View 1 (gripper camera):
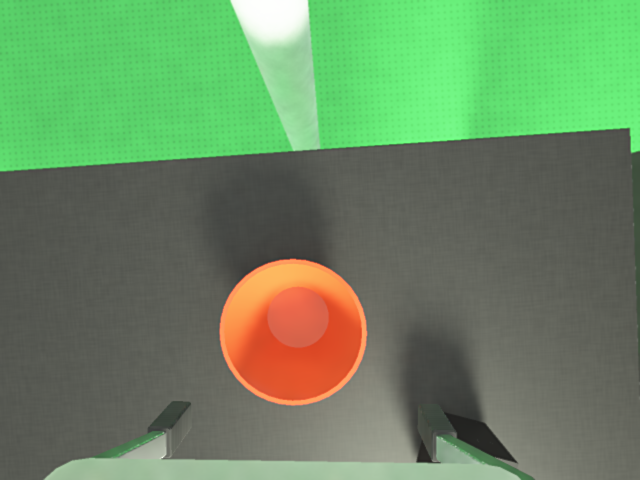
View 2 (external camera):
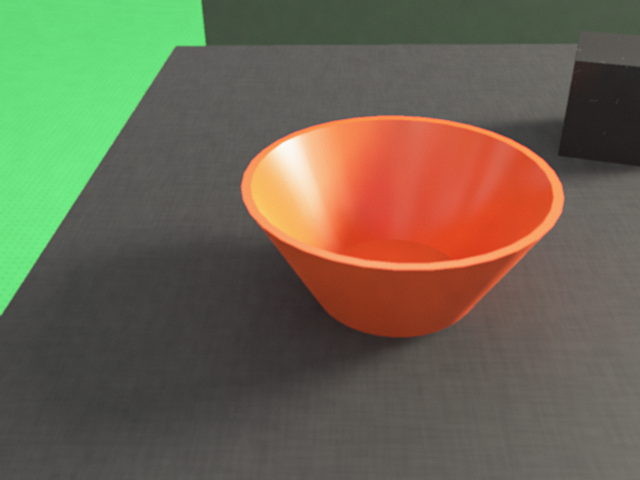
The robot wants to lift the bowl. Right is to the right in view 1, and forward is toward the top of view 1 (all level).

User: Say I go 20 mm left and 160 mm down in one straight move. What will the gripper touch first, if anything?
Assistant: The bowl
